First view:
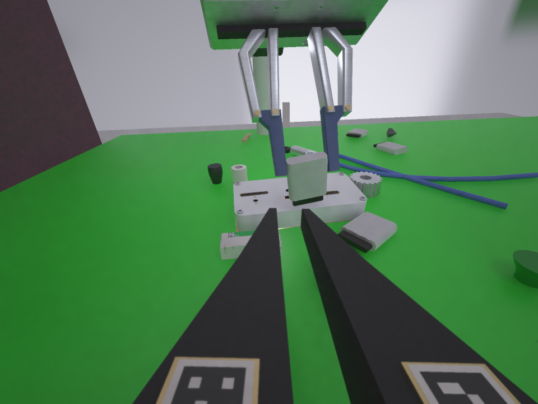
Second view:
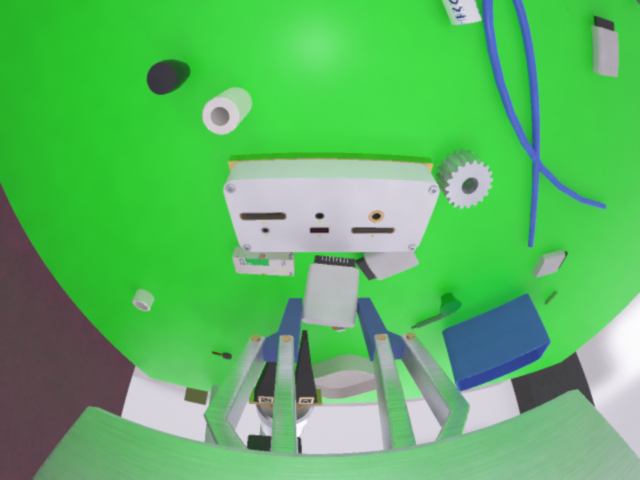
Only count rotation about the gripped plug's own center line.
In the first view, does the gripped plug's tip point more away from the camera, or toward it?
away
